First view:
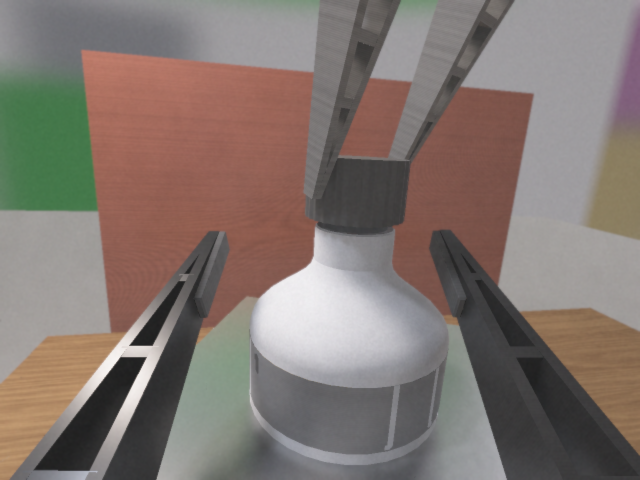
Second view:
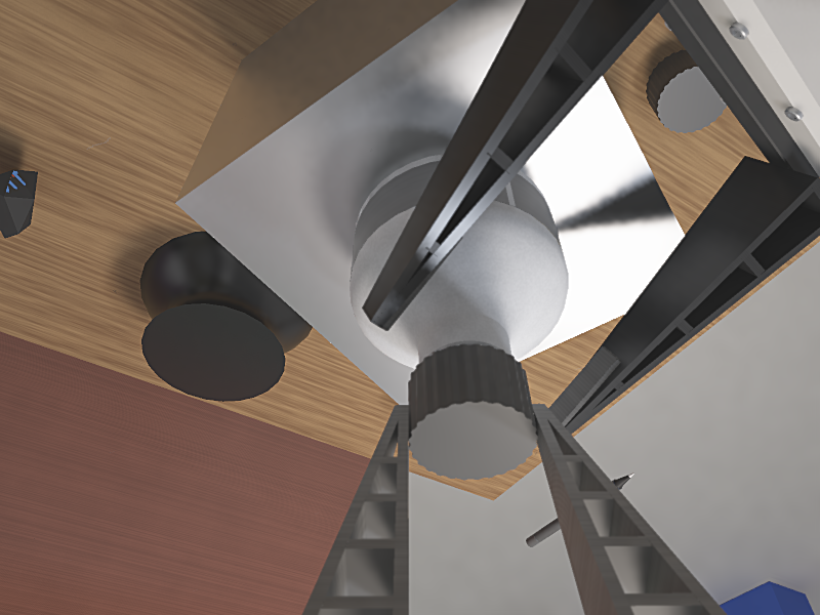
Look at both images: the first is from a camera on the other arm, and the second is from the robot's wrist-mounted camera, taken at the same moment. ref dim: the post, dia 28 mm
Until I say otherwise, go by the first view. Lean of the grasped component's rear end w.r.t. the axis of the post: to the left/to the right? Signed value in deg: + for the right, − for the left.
0

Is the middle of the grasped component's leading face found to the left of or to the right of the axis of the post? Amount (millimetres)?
Left, 1 mm

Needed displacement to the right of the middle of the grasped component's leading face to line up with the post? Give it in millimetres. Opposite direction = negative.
+1

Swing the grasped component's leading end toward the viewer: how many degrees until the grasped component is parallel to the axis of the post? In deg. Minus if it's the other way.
0

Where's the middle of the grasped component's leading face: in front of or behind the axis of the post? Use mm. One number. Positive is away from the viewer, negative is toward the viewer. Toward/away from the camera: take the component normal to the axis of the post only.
0

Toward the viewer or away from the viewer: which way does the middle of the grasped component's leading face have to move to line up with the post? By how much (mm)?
0 mm
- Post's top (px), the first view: (355, 225)
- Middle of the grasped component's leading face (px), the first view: (354, 216)
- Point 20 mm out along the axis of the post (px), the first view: (359, 168)
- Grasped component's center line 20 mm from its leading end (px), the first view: (358, 158)
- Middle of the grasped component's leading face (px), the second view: (467, 385)
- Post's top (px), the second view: (466, 375)
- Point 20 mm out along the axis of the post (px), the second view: (471, 431)
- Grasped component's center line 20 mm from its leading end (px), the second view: (473, 442)
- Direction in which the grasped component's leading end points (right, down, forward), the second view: [-0.01, -0.67, 0.75]
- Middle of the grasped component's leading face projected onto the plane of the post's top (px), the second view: (466, 377)
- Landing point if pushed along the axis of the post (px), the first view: (353, 225)
